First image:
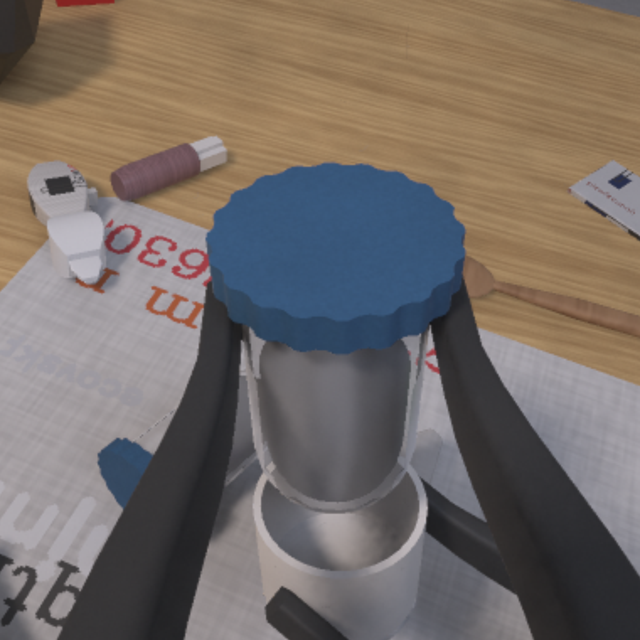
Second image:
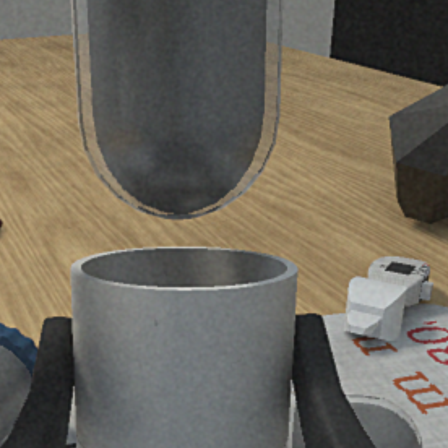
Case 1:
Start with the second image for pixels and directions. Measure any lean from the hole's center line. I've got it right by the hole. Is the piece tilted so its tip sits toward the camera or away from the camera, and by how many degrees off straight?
Tip away from the camera, 2°
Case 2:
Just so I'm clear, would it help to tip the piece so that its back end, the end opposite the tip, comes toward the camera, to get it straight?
No
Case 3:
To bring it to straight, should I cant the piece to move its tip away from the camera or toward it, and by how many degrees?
Tip toward the camera, 2°
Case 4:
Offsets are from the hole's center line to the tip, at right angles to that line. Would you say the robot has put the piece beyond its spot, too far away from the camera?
Yes
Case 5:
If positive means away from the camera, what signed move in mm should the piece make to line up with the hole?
-0.8 mm
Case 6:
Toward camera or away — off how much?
0.8 mm away from the camera.
